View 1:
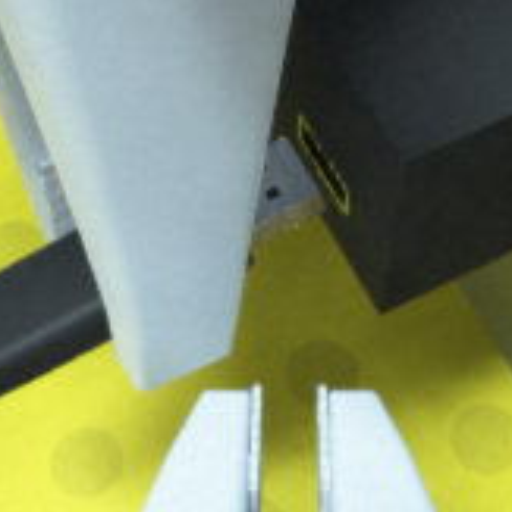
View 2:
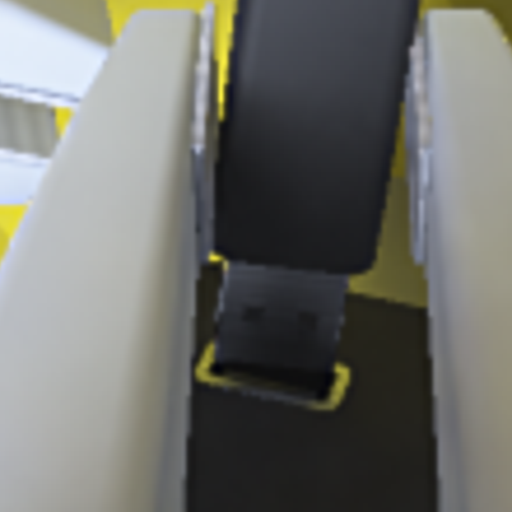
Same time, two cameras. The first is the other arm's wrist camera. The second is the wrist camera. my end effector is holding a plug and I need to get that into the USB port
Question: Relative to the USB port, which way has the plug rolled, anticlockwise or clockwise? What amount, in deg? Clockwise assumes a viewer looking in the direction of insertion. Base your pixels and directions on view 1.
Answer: Anticlockwise, 16°
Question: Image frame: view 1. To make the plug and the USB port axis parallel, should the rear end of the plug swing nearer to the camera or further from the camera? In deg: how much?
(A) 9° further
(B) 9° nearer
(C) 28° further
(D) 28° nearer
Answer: B
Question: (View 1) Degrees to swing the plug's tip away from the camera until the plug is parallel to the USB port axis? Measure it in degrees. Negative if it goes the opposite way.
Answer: 9
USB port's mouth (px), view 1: (323, 164)
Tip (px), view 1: (307, 171)
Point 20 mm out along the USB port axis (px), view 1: (190, 224)
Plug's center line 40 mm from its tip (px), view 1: (48, 307)
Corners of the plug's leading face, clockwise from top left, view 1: (286, 134), (320, 190), (329, 210), (295, 154)
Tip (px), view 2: (273, 355)
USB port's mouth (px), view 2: (272, 374)
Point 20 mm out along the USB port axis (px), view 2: (284, 211)
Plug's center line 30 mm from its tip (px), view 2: (315, 78)
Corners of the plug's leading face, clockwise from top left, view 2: (213, 337), (332, 350), (333, 374), (212, 360)
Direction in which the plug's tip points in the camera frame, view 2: [-0.14, 0.94, 0.32]
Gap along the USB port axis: 2.4 mm
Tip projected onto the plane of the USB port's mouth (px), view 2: (271, 374)
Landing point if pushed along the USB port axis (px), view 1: (323, 164)
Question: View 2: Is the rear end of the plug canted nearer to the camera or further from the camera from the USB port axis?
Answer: Further
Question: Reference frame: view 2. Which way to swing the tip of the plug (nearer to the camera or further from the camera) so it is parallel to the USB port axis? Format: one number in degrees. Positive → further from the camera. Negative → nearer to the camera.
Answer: 9
